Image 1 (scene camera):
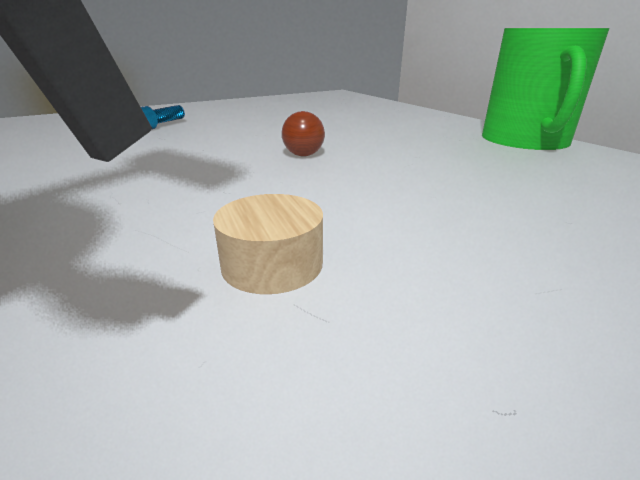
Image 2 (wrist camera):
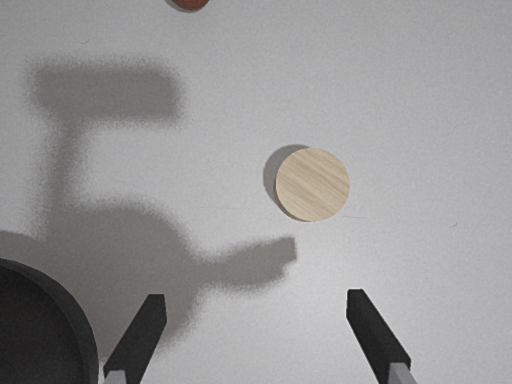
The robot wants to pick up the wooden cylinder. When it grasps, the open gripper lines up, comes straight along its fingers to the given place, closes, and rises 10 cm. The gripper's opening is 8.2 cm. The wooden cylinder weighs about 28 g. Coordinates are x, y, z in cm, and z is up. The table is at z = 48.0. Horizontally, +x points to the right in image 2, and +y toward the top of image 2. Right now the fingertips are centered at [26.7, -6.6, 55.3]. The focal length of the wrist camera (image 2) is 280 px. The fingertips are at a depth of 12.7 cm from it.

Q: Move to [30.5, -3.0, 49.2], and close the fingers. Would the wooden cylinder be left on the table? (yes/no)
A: yes
